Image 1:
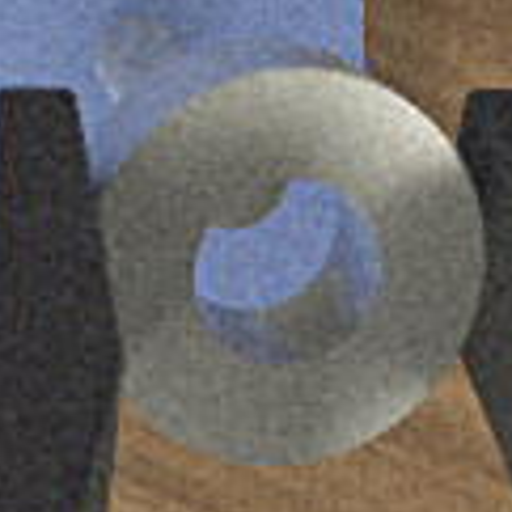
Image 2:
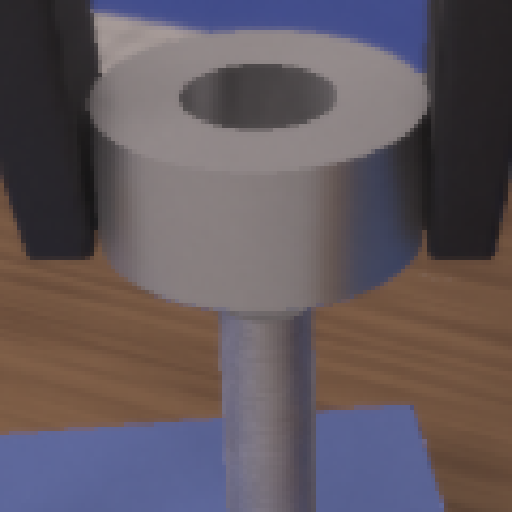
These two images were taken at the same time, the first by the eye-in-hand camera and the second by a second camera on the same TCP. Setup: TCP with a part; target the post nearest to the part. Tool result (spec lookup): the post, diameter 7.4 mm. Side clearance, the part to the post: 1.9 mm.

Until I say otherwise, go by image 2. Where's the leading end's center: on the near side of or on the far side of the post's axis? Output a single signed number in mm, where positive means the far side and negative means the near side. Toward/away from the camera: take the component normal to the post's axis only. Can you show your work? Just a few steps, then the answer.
Image 2: leading end at (262, 232), post at (265, 297)
Image 1: leading end at (251, 225), post at (233, 175)
Let g be the gap along the axis, d the offset away from image 2's camera, and s the offset to the right in image 2
s ≈ -0.1 mm
In image 2 it looks 4.7 mm out along the axis: 0.87 g + 0.5 d = 4.7
In image 1 it looks 3.1 mm out along the axis: 0.3 g - 0.75 d + 0.59 s = 3.1
Solving: g = 6.4 mm, d = -1.7 mm
Answer: -1.7

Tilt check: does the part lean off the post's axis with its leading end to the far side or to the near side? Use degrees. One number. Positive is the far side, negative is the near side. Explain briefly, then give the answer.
If it were straight, the part would be seen about 62° from end-on
It's seen about 62° from end-on
Its tail end leans 62 - 62 = 0°
Answer: 0
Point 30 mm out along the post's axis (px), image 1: (345, 313)
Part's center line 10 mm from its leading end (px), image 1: (285, 269)
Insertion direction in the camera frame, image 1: [0.01, -0.16, 0.99]
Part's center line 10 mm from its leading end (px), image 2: (258, 105)
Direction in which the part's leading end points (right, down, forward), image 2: [0.00, 0.80, 0.60]
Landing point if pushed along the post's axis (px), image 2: (264, 308)
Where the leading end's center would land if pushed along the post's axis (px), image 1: (232, 200)

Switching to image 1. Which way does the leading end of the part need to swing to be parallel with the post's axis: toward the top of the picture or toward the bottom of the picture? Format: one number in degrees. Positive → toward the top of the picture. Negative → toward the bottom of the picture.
0
